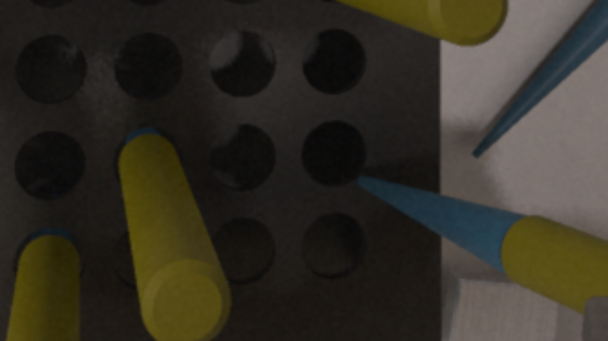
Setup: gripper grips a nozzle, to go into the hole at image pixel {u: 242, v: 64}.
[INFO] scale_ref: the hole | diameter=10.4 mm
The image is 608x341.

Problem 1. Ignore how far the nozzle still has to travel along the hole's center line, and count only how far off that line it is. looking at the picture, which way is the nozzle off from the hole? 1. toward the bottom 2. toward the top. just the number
1
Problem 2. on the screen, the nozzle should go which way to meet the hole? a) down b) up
b
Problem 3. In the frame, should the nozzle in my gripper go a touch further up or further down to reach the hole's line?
up
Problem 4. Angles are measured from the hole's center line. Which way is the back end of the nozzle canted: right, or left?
It's canted right.
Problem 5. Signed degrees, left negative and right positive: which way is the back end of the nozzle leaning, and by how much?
+14°
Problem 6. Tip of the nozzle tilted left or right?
Left
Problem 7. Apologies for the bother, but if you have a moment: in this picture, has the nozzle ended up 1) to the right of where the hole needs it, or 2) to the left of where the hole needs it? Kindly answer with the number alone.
1
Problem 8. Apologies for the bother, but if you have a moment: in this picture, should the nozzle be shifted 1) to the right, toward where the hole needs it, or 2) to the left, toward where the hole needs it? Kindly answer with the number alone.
2
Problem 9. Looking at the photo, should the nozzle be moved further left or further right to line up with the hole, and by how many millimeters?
Further left, 18 mm
